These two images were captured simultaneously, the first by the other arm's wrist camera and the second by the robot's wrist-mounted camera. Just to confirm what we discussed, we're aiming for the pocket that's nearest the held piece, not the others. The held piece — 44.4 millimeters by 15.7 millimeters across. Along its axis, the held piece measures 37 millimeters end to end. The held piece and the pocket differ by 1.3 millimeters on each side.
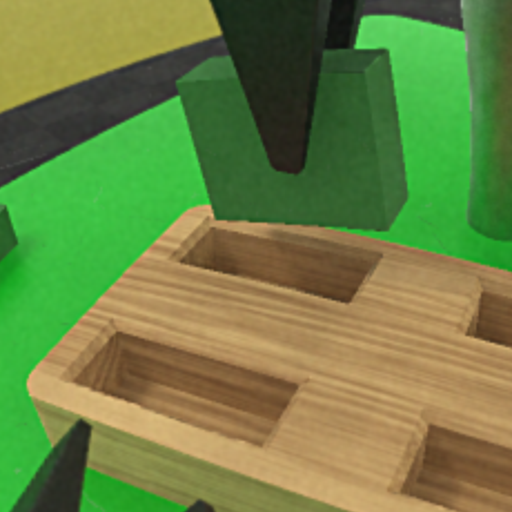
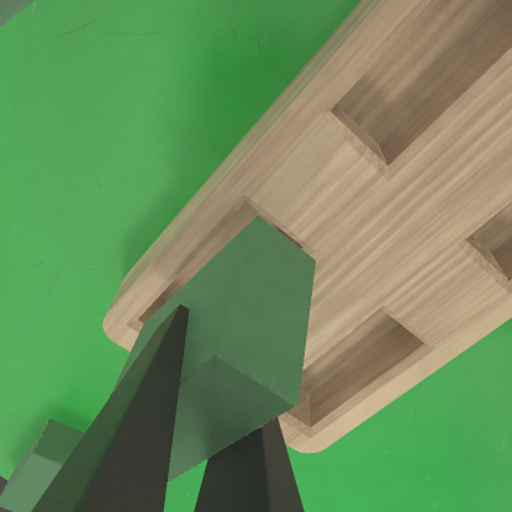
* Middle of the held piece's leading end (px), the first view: (310, 209)
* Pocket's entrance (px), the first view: (274, 255)
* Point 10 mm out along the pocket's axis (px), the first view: (271, 222)
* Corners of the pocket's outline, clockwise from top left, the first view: (210, 220), (374, 256), (348, 298), (176, 257)
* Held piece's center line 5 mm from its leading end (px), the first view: (306, 190)
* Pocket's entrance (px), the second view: (215, 289)
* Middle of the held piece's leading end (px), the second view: (223, 293)
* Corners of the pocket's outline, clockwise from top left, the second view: (245, 205), (303, 250), (190, 358), (135, 324)
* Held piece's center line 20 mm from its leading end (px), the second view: (202, 360)
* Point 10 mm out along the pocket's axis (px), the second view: (210, 312)
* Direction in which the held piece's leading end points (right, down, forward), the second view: [0.11, -0.64, 0.76]
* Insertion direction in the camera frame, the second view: [0.00, -0.55, 0.83]
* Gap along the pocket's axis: 14.4 mm
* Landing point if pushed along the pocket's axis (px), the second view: (229, 260)
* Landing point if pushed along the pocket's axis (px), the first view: (311, 257)
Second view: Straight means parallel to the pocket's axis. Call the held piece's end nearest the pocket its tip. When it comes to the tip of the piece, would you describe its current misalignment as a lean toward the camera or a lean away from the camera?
Toward
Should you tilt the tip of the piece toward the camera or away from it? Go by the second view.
away
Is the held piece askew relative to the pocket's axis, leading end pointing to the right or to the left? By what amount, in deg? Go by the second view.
4 degrees right
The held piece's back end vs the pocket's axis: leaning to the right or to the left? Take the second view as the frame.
Left
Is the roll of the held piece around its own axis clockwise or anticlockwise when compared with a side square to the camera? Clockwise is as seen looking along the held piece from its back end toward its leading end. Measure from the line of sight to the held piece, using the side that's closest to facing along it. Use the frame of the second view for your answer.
Clockwise
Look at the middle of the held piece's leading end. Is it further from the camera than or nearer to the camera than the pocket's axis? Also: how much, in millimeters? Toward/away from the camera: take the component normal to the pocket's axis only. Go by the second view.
9.3 mm nearer
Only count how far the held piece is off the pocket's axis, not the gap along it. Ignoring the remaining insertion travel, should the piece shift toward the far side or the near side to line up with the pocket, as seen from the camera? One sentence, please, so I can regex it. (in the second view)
It should shift toward the far side.
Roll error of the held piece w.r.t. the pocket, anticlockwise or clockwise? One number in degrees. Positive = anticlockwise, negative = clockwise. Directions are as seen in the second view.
0
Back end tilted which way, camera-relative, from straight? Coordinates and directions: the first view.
Away from the camera.
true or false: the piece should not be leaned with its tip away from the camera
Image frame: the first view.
false
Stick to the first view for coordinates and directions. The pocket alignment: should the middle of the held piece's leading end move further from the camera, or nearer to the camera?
Further
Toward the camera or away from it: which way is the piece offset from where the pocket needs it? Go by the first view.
Toward
